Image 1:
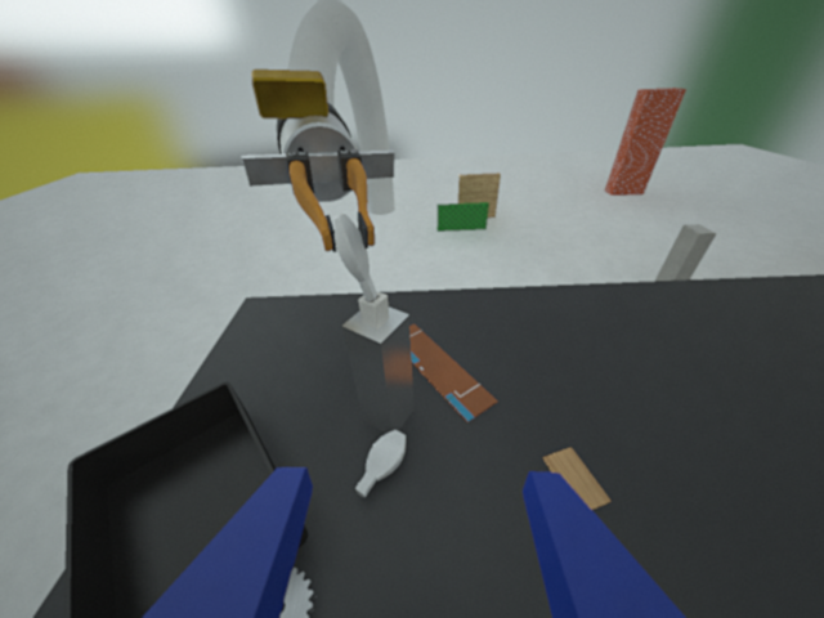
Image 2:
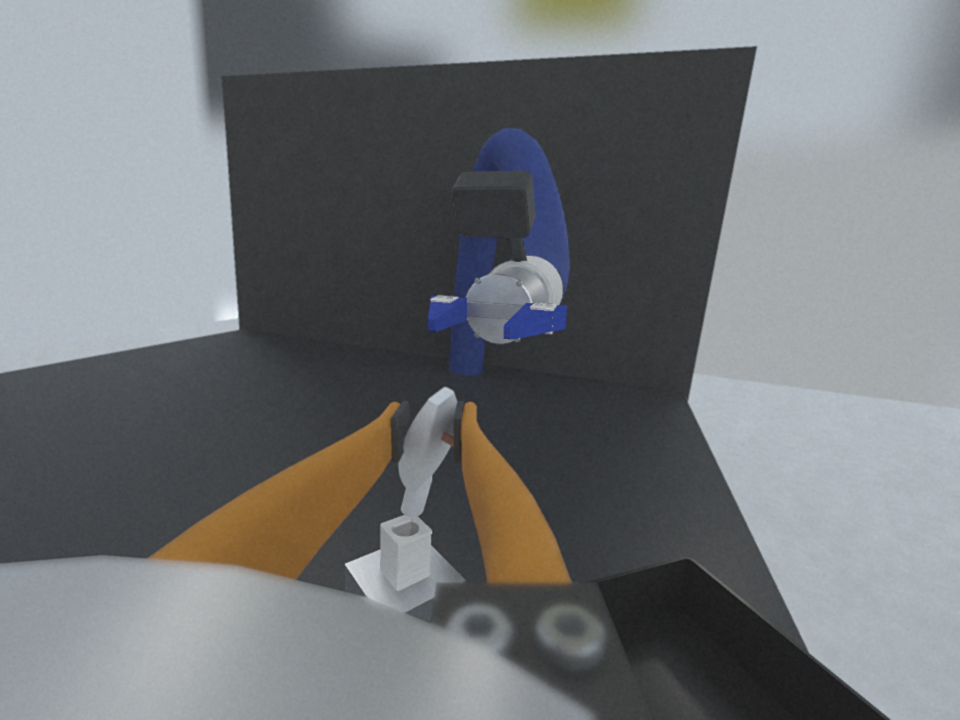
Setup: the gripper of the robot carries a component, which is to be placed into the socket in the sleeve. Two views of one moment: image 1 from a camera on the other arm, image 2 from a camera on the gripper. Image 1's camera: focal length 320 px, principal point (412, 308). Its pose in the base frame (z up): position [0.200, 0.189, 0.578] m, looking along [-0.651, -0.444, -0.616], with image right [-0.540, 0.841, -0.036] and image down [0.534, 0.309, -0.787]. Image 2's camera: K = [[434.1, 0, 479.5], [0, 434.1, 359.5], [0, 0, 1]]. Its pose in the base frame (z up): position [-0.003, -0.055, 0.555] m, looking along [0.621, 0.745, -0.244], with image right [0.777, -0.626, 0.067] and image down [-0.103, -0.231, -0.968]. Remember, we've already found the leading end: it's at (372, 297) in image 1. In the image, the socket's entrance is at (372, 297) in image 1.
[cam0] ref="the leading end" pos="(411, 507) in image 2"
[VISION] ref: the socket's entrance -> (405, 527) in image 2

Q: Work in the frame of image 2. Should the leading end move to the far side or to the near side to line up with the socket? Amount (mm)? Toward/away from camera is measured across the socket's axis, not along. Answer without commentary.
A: 6.0 mm to the near side
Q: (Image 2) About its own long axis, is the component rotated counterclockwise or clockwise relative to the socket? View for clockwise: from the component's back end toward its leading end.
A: counterclockwise
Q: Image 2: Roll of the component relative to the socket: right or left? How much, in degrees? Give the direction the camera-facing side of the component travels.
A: 26 degrees right
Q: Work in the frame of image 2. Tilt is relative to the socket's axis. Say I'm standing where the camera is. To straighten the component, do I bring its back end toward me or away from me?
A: Away
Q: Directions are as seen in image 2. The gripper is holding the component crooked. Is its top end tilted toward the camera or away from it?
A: toward
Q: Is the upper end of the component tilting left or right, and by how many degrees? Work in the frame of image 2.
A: Right, 9 degrees
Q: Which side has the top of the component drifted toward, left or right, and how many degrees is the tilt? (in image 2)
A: Right, 9°
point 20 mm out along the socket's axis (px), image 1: (369, 272)
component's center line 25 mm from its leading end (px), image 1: (358, 262)
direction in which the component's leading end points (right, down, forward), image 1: [0.30, 0.85, 0.42]
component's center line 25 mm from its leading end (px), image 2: (424, 461)
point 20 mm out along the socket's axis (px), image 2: (407, 479)
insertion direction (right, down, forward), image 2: [-0.07, 0.97, 0.24]
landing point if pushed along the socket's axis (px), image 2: (411, 517)
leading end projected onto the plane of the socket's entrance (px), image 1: (373, 303)
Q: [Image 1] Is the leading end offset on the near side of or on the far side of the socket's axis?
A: near side
